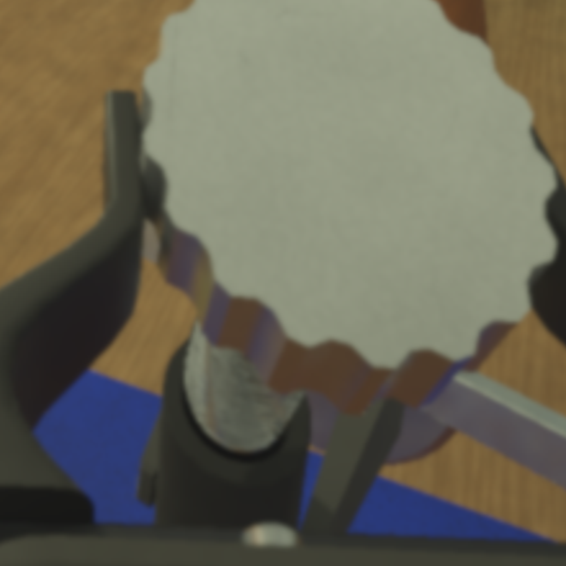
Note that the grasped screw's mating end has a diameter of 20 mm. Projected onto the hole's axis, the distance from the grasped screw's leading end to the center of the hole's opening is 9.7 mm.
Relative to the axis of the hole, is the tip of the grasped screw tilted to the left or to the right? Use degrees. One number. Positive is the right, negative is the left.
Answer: -5
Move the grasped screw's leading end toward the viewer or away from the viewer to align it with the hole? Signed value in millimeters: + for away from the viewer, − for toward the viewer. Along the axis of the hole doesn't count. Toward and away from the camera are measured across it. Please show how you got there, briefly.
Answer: Tip at [236, 386], hole at [235, 400]
Gap along the axis ≈ 9.7 mm
Pushed straight in, it lands at [233, 423]
Its miss has a component of 23.1 px toward the viewer
Scale that way ≈ 5.39 px/mm
Offset = 23.1 / 5.39 = 4.3 mm
Answer: 4.3
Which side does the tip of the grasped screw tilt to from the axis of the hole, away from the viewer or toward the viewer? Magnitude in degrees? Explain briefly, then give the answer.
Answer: Tip at [236, 386]
50 mm back along its center line: [277, 283]
If it were straight, that would be at [257, 175]
The difference has a component of 86.2 px toward the viewer
At about 5.19 px/mm, that's 86.2 / 5.19 = 16.6 mm
Its rear end leans asin(16.6 / 50) = 19° that way, so its tip points away from the viewer
Answer: away, 19°
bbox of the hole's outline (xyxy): [180, 345, 292, 462]
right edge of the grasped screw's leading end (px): [285, 403]
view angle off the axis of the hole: 35°
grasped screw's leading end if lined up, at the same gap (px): [239, 363]
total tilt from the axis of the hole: 20°
